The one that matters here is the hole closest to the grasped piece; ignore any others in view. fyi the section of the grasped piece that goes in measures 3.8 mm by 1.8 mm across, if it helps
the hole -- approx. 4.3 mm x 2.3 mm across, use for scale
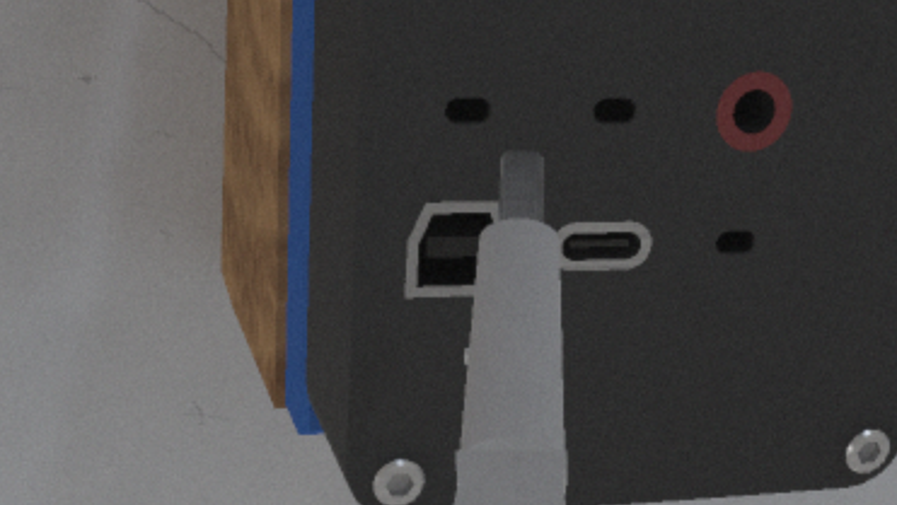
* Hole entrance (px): (468, 111)
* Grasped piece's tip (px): (522, 159)
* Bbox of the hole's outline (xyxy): [447, 99, 489, 122]
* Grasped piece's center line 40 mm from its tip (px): (512, 432)
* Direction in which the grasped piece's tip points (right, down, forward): [-0.03, -0.64, 0.76]
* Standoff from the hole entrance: 19.9 mm
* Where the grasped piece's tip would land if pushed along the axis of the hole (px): (463, 94)
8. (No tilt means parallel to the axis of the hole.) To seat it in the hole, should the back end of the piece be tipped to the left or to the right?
right
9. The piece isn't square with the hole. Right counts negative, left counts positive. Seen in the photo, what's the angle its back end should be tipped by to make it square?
-18°
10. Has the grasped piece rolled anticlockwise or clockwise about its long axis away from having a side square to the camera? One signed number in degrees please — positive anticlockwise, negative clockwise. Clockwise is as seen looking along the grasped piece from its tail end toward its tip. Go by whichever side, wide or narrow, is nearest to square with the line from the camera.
2
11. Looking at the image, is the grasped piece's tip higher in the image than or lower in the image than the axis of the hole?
Higher
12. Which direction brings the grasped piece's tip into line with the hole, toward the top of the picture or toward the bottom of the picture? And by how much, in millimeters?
Down, 1.7 mm
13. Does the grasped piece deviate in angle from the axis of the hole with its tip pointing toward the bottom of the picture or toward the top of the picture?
Up
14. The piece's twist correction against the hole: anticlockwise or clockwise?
The twist correction is clockwise.
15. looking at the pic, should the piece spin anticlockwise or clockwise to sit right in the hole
clockwise
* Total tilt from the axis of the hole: 20 degrees
